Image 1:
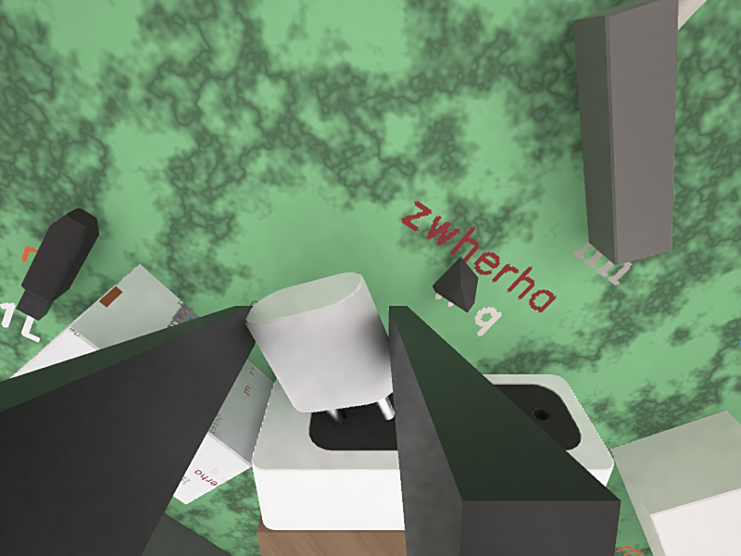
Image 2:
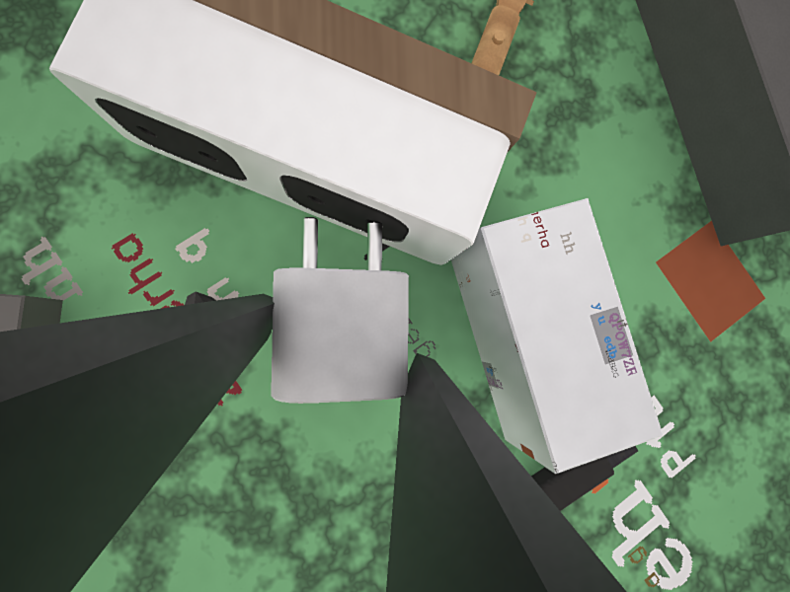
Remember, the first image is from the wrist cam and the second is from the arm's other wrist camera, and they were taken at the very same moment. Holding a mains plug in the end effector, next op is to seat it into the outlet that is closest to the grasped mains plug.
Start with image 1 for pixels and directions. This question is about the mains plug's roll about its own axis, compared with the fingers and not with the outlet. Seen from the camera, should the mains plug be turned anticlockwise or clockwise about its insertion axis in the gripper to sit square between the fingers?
Anticlockwise

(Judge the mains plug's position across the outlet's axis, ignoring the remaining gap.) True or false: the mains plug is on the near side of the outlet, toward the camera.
True

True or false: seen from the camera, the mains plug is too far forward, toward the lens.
True

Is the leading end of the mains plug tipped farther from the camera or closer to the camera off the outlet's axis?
closer

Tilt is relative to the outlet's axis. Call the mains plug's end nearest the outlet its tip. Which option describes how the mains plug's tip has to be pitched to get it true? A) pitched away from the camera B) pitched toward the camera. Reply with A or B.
A

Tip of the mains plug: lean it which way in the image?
Left

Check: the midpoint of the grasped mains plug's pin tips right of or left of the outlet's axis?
left

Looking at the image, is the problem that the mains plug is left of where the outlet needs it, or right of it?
It's left of it.

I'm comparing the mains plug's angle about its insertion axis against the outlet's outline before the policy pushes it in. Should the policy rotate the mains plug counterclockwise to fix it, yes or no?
Yes.

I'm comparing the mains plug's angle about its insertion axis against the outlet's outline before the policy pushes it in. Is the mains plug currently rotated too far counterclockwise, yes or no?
No.

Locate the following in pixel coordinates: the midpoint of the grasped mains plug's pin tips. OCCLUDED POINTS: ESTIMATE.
(363, 419)

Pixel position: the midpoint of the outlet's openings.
(367, 414)

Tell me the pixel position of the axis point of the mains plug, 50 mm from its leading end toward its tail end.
(303, 299)

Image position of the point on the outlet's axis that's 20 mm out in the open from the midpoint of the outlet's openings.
(366, 370)

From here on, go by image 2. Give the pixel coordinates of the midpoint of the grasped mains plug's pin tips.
(343, 220)

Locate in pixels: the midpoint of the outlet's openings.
(345, 212)

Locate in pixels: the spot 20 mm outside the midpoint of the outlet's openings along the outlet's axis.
(320, 271)

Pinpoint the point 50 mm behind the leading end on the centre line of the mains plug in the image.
(341, 392)

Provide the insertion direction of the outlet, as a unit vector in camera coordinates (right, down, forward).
[0.36, -0.93, 0.11]

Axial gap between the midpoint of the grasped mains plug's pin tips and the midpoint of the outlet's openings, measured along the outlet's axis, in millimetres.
4.1 mm

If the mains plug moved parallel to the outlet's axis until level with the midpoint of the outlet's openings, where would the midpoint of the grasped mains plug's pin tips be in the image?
(348, 207)

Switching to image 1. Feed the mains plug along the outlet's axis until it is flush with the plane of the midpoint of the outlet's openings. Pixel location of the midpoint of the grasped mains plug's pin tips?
(363, 428)

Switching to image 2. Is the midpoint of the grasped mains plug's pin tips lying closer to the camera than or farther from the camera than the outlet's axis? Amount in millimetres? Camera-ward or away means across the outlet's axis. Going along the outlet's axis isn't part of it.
closer, 6.7 mm

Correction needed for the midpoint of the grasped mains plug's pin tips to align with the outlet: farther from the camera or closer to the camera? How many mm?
farther, 6.7 mm
